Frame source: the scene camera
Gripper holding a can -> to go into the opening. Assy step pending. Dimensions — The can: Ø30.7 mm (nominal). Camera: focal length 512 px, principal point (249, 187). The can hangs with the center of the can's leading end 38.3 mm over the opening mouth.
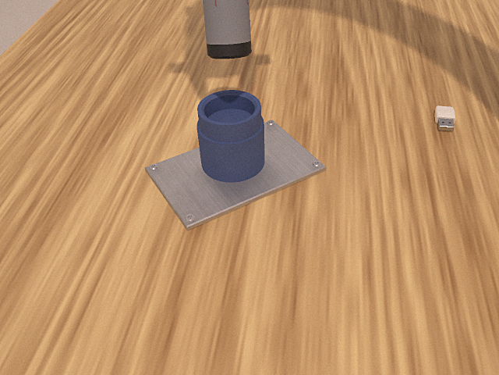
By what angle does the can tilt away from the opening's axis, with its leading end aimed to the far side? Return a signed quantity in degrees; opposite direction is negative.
-20

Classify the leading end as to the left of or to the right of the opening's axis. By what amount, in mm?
2.9 mm right
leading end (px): (229, 56)
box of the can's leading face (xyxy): [210, 53, 248, 59]
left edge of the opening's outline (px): (203, 108)
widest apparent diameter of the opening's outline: 51 px
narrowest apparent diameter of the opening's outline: 28 px
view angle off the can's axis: 82°
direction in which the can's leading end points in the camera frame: [0.06, 0.92, 0.38]
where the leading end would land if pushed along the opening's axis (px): (232, 103)
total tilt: 20°
